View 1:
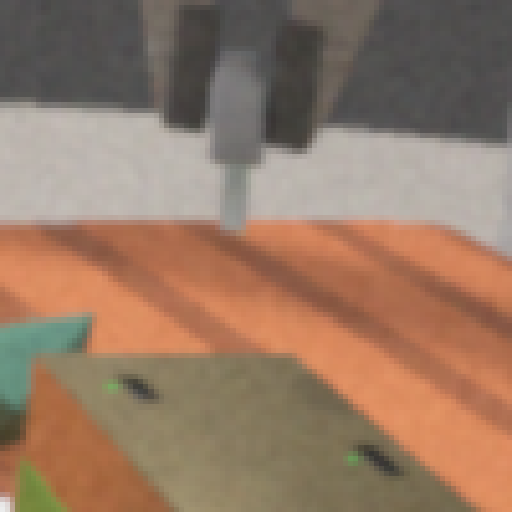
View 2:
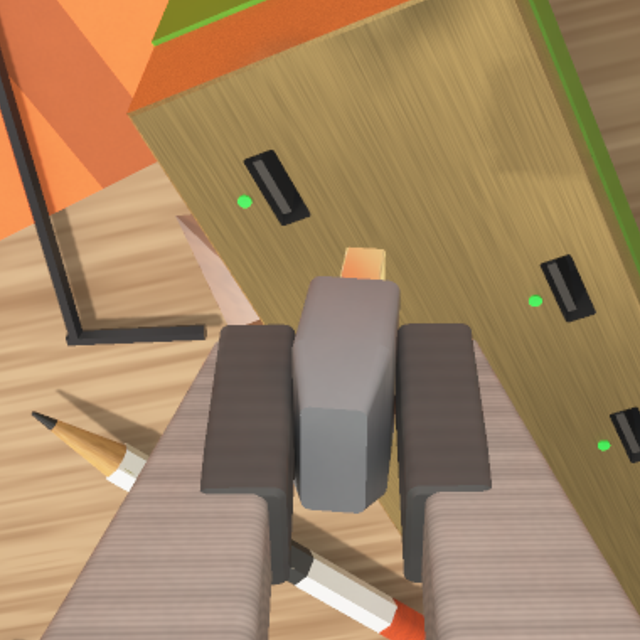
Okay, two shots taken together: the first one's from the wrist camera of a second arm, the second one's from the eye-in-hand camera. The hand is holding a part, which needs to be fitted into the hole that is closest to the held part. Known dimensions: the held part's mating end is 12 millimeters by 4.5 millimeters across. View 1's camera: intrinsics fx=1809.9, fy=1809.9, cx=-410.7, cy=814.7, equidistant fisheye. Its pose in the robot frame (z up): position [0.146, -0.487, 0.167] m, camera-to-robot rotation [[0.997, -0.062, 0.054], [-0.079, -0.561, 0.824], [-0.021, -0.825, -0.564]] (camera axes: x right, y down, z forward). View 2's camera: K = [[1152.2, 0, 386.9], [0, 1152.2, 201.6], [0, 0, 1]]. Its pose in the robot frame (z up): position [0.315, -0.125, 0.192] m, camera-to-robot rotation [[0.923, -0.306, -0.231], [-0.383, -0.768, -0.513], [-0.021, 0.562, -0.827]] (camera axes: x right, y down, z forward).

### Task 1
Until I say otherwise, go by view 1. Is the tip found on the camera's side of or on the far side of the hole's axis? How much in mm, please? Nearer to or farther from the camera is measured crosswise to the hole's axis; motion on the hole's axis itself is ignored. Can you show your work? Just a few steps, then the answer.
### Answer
View 1: tip at (233, 227), hole at (138, 388)
View 2: tip at (365, 291), hole at (277, 188)
Let g be the gap along the axis, d the offset away from view 1's camera, and s the offset to the right in view 1
s ≈ 13.5 mm
In view 1 it looks 30.6 mm out along the axis: 0.94 g + 0.34 d - 0.01 s = 30.6
In view 2 it looks 10.1 mm out along the axis: 0.56 g - 0.81 d - 0.15 s = 10.1
Solving: g = 30.5 mm, d = 6.1 mm
So: Far side, 6.1 mm
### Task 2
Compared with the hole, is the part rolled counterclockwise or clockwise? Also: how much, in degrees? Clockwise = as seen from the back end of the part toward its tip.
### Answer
Clockwise, 25°
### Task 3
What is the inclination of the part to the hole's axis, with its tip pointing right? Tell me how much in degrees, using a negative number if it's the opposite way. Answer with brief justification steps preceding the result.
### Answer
Tip at (233, 227)
30 mm back along its center line: (239, 56)
If it were straight, that would be at (250, 59)
The difference has a component of 11.0 px left
At about 5.85 px/mm, that's 11.0 / 5.85 = 1.9 mm
Its back end leans asin(1.9 / 30) = 4° that way, so its tip points right
So: 4
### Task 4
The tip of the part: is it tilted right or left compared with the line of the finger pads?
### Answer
Right
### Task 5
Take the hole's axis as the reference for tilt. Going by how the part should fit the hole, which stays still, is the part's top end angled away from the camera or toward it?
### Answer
The top end is angled 7 degrees away from the camera.
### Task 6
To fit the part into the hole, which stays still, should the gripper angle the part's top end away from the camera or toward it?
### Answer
Angle the top end 7 degrees toward the camera.
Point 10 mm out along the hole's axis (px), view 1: (144, 335)
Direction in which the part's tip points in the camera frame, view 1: [0.04, 0.89, 0.45]
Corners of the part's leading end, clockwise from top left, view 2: (346, 245), (385, 248), (382, 336), (345, 333)
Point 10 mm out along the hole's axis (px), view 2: (270, 229)
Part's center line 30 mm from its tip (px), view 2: (333, 459)
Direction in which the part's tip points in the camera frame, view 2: [0.08, -0.46, 0.89]
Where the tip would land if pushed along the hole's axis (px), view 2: (373, 154)
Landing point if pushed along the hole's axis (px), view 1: (213, 388)
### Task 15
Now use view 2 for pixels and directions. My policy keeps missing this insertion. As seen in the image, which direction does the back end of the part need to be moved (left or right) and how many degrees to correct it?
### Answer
Right, 4 degrees
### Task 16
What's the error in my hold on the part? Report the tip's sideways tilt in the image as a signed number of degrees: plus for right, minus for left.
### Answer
4°
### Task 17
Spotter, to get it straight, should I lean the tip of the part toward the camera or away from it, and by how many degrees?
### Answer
Toward the camera, 6°
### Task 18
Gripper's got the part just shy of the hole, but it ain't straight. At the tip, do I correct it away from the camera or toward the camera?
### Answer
Toward
